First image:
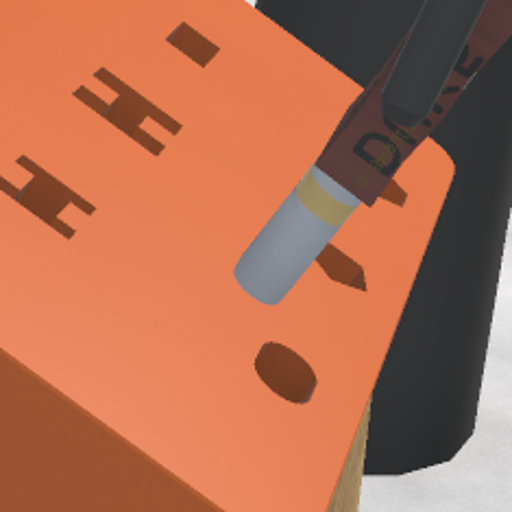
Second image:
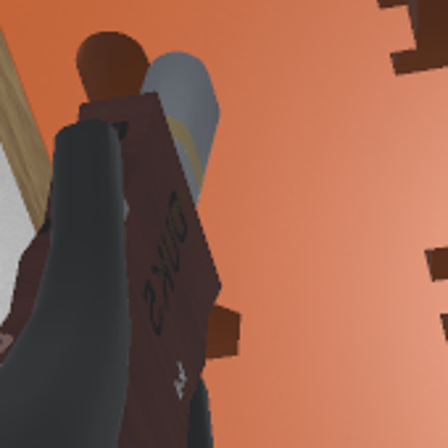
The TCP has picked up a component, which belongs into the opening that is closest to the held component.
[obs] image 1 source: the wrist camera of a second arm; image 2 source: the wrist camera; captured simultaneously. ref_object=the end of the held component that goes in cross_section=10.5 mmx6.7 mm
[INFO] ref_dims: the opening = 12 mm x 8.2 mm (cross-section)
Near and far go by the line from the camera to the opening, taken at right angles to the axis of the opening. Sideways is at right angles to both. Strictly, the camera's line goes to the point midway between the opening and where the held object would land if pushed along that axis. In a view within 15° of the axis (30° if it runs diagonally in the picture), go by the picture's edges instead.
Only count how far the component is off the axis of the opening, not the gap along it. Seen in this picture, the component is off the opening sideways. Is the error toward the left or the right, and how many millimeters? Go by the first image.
Toward the left, 9.2 mm
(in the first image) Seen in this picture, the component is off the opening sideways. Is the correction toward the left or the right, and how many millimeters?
Toward the right, 9.2 mm
